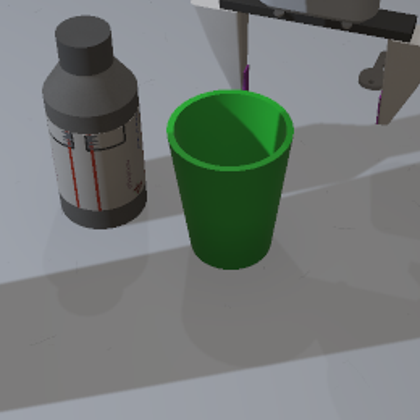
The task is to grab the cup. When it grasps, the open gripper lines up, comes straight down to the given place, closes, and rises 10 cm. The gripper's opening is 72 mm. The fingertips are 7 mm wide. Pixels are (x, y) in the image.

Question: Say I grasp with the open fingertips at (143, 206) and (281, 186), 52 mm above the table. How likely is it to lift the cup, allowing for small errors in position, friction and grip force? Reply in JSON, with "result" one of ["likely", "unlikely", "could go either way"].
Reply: {"result": "unlikely"}
